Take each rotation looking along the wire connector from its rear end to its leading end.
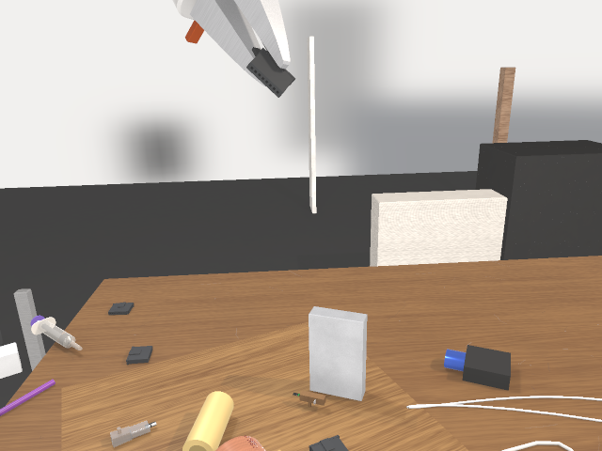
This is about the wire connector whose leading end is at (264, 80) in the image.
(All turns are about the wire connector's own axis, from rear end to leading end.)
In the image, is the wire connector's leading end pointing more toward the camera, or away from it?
Toward
